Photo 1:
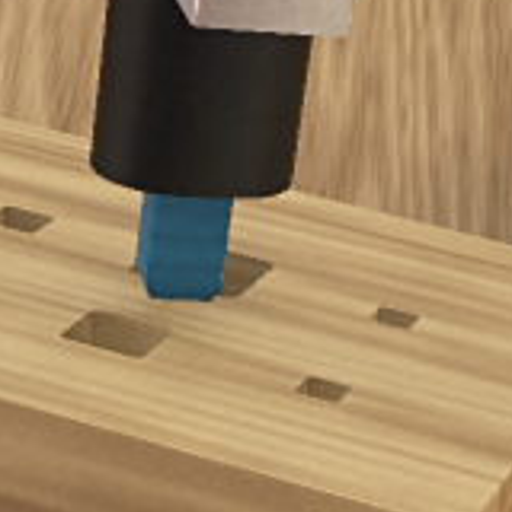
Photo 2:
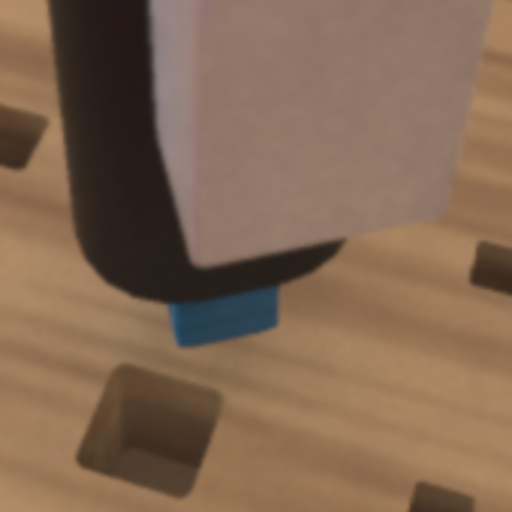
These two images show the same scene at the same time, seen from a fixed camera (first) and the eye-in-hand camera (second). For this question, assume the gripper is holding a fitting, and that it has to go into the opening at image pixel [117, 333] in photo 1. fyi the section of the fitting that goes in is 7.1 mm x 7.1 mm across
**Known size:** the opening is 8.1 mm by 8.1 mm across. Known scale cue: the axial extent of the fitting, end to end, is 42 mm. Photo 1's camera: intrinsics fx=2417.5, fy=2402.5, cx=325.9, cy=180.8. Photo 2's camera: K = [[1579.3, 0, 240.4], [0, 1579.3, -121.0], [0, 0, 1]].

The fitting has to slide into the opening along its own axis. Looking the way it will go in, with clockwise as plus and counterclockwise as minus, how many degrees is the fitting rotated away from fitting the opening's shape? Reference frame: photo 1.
-32°
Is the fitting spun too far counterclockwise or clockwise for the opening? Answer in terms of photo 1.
Counterclockwise
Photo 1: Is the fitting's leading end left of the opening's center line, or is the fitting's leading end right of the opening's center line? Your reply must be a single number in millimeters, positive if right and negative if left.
4.7
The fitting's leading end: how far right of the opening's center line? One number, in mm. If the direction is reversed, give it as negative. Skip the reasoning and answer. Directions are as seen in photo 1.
4.7
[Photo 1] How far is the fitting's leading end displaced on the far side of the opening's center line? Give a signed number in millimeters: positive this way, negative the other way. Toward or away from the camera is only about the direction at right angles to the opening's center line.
8.1
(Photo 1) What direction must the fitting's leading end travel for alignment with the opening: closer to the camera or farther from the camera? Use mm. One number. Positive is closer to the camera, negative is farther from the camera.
8.1
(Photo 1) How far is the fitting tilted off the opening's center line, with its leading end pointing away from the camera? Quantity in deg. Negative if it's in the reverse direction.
0
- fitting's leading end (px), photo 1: (176, 288)
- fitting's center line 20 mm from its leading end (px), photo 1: (202, 82)
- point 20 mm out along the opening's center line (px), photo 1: (142, 121)
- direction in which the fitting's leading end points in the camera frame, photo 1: [-0.14, 0.94, 0.33]
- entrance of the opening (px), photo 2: (151, 428)
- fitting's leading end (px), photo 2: (217, 305)
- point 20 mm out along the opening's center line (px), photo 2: (138, 250)
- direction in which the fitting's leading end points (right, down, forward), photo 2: [0.00, 0.75, 0.66]
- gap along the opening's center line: 1.6 mm
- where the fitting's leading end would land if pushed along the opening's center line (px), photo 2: (217, 318)
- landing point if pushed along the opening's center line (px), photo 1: (174, 304)
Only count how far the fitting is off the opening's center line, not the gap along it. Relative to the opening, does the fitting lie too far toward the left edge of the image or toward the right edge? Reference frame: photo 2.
It lies too far toward the right edge.
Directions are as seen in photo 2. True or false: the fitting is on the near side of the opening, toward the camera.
False
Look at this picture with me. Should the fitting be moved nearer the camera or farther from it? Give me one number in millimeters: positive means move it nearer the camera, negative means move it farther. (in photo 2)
+8.1 mm
